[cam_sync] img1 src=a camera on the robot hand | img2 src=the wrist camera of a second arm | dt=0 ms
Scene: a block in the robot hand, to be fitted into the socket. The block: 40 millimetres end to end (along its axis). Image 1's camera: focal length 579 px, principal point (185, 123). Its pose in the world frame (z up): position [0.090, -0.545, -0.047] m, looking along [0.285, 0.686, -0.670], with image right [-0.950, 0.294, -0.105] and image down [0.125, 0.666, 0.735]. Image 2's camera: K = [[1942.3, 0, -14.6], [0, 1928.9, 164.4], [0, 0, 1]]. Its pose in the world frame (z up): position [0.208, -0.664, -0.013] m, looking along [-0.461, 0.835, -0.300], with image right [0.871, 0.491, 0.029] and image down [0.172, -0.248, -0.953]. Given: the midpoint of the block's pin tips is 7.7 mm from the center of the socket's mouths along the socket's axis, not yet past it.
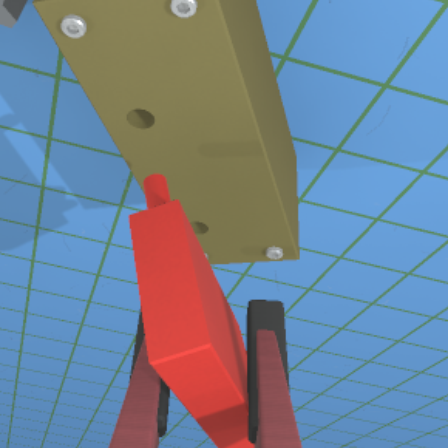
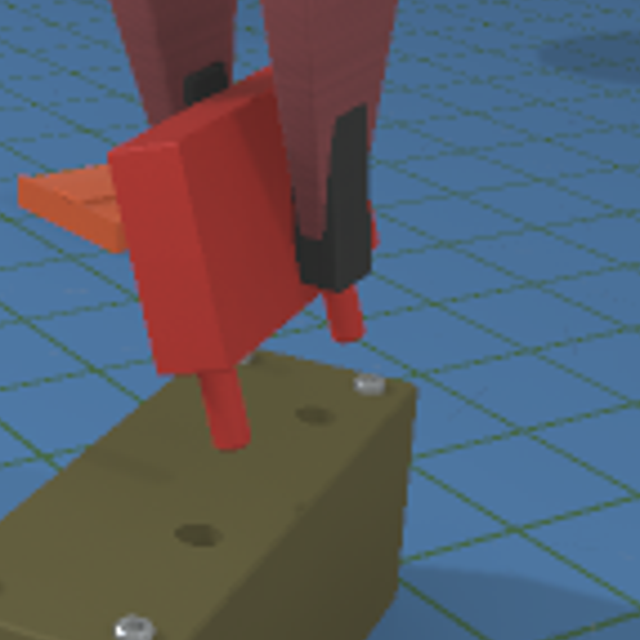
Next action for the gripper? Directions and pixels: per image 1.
Swing the block's rear end 16 degrees to the left and 7 degrees further from the camera, pivoting on its leading end. Move the block 3.9 mm to the left and 9.5 mm nearer to the camera. Then slide it straight in.

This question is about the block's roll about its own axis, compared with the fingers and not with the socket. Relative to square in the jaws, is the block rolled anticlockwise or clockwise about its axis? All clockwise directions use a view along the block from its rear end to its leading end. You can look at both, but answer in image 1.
Anticlockwise
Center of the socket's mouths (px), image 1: (171, 179)
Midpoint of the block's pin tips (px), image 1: (181, 233)
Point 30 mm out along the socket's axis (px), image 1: (152, 306)
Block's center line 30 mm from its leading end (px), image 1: (209, 360)
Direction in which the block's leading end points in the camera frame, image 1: [-0.18, -0.66, 0.73]
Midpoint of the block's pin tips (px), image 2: (295, 389)
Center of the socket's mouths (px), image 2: (262, 471)
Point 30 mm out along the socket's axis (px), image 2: (279, 252)
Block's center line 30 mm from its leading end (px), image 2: (247, 171)
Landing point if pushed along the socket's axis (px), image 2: (290, 442)
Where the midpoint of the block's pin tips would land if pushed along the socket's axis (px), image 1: (185, 205)
